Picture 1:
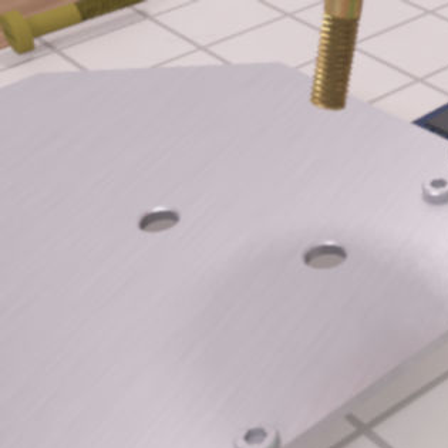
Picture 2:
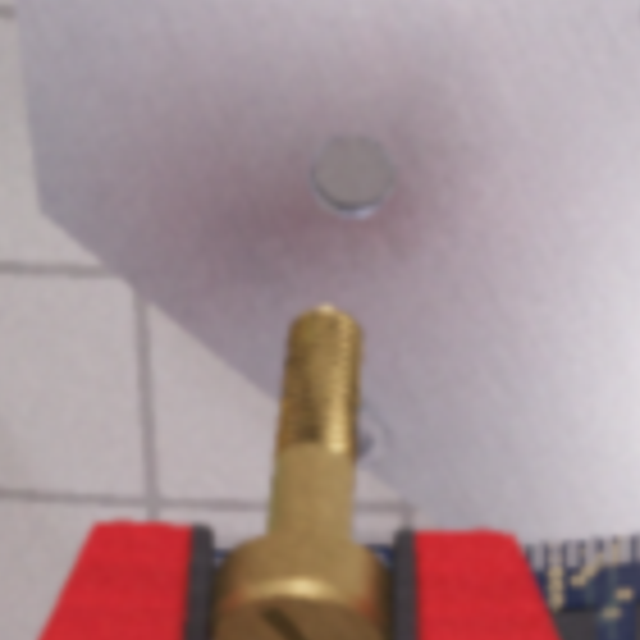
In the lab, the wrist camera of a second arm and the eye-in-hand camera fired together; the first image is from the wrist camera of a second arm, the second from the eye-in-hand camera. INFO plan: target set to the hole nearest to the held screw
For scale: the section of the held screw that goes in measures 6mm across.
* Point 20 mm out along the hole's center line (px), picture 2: (346, 248)
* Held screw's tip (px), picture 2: (325, 333)
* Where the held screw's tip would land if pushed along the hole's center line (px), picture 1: (347, 248)

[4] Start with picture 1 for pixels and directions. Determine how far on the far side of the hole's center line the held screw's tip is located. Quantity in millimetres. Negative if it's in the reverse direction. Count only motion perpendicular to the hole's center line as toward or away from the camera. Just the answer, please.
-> 1.0

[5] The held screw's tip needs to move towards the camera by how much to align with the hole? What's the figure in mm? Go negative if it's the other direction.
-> 1.0
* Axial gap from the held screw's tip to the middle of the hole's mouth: 28.4 mm
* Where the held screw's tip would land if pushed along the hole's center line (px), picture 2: (338, 216)
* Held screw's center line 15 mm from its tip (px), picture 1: (342, 10)

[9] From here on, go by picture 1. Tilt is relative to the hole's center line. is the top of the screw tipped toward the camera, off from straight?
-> no

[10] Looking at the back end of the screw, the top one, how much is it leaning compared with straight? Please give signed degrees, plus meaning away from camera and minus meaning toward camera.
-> +9°
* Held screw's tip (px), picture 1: (327, 104)
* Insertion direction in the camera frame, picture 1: [0.04, 0.75, 0.66]
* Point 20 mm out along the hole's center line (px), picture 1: (309, 156)
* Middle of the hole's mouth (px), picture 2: (352, 176)

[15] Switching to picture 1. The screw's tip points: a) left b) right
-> a

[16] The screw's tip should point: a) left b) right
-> b
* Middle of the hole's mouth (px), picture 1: (325, 254)
